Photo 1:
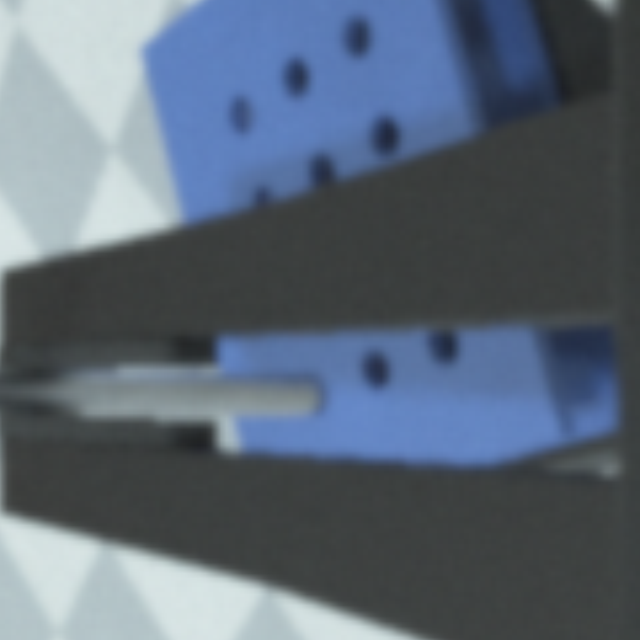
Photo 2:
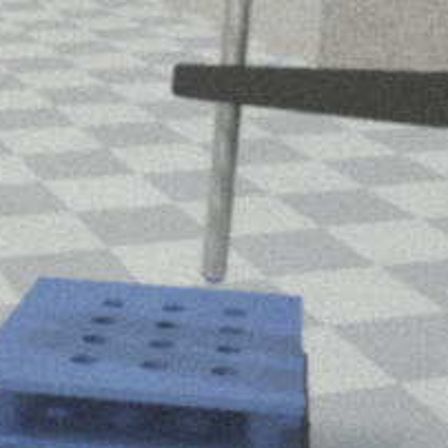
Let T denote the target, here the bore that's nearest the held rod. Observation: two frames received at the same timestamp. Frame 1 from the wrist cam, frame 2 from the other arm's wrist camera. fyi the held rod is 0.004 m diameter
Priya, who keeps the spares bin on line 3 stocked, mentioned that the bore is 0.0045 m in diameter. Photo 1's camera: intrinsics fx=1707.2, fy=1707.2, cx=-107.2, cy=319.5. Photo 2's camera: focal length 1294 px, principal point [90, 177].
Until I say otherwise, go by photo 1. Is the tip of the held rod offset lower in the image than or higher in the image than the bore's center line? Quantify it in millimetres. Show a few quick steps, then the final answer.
Tip at [316, 394], bore at [442, 343]
Gap along the axis ≈ 14.3 mm
Pushed straight in, it lands at [433, 375]
Its miss has a component of 30.2 px down in the image
Scale that way ≈ 10.13 px/mm
Offset = 30.2 / 10.13 = 3.0 mm
=> 3.0 mm lower
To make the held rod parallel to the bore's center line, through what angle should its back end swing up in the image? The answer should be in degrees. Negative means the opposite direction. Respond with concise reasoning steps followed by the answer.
Tip at [316, 394]
30 mm back along its center line: [41, 391]
If it were straight, that would be at [43, 439]
The difference has a component of 47.8 px up in the image
At about 11.24 px/mm, that's 47.8 / 11.24 = 4.3 mm
Its back end leans asin(4.3 / 30) = 8° that way, so its tip points down in the image
=> -8
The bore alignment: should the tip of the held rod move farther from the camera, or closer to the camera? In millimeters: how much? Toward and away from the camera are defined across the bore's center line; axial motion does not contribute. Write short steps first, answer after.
Photo 1: tip at [316, 394], bore at [442, 343]
Photo 2: tip at [212, 283], bore at [225, 371]
Let g be the gap along the axis, d the offset away from photo 1's camera, and s the offset downward in photo 1
s ≈ 3.0 mm
In photo 1 it looks 12.2 mm out along the axis: 0.76 g + 0.66 d - 0.01 s = 12.2
In photo 2 it looks -2.6 mm across the axis (right is positive): -0.99 d - 0.17 s = -2.6
Solving: g = 14.3 mm, d = 2.1 mm
=> 2.1 mm closer
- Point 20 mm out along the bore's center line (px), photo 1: [276, 369]
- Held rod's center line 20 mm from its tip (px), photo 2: [225, 150]
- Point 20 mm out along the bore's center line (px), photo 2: [232, 243]
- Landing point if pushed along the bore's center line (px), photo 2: [208, 375]
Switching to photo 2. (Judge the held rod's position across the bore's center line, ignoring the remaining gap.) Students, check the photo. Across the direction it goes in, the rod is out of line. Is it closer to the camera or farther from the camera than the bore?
Closer
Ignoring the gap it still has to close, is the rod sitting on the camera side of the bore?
Yes
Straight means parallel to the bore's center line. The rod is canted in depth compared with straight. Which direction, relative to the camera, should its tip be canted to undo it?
Away from the camera
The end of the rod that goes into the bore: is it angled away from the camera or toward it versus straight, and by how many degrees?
Toward the camera, 8°
